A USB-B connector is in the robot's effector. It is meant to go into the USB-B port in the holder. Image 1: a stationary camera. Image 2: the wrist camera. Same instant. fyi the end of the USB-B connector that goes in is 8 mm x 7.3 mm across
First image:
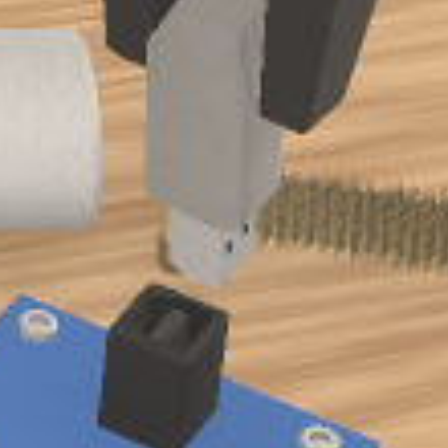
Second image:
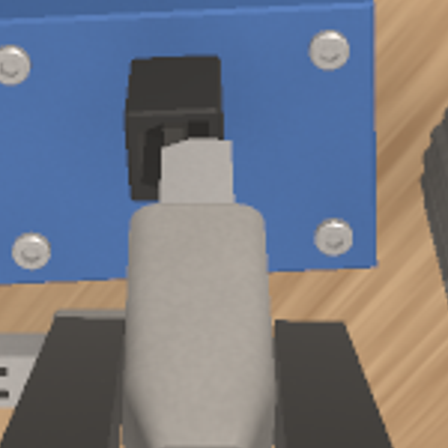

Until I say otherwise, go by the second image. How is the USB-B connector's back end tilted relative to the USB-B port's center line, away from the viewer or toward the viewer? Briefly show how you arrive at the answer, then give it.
Tip at (195, 167)
30 mm back along its center line: (198, 382)
If it were straight, that would be at (190, 334)
The difference has a component of 50.4 px away from the viewer
At about 9.45 px/mm, that's 50.4 / 9.45 = 5.3 mm
Its back end leans asin(5.3 / 30) = 10° that way, so its tip points toward the viewer
Final answer: Away

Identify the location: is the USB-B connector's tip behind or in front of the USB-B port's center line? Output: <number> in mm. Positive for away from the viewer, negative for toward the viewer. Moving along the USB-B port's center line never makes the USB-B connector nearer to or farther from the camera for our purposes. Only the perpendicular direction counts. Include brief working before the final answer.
The second image: tip at (195, 167), USB-B port at (174, 157)
The first image: tip at (208, 258), USB-B port at (169, 320)
Let g be the gap along the axis, d the offset away from the second image's camera, and s the offset to the right in the second image
s ≈ 2.3 mm
In the second image it looks 1.0 mm out along the axis: 0.48 g + 0.88 d - 0.01 s = 1.0
In the first image it looks 7.7 mm out along the axis: 0.78 g - 0.55 d - 0.3 s = 7.7
Solving: g = 8.4 mm, d = -3.4 mm
Final answer: -3.4

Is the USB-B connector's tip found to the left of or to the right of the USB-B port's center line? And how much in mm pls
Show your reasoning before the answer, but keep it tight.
Tip at (195, 167), USB-B port at (174, 157)
Gap along the axis ≈ 8.3 mm
Pushed straight in, it lands at (196, 131)
Its miss has a component of 20.8 px to the right
Scale that way ≈ 8.98 px/mm
Offset = 20.8 / 8.98 = 2.3 mm
Final answer: 2.3 mm right

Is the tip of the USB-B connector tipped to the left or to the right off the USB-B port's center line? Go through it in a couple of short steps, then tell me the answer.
Tip at (195, 167)
30 mm back along its center line: (198, 382)
If it were straight, that would be at (190, 334)
The difference has a component of 9.9 px to the right
At about 11.35 px/mm, that's 9.9 / 11.35 = 0.9 mm
Its back end leans asin(0.9 / 30) = 2° that way, so its tip points to the left
Final answer: Left

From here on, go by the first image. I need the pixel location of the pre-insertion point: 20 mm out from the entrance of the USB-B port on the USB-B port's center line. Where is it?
(186, 182)

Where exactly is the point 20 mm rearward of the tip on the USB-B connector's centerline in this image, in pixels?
(214, 136)

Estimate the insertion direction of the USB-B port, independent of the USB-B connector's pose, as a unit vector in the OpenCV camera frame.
[-0.05, 0.83, 0.55]

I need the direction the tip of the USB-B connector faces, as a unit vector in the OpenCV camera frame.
[0.04, 0.74, 0.68]

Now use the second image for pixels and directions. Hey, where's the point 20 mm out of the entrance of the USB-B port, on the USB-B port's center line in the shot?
(169, 253)

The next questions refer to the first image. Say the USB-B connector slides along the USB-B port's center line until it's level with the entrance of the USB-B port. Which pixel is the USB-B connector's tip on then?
(201, 314)
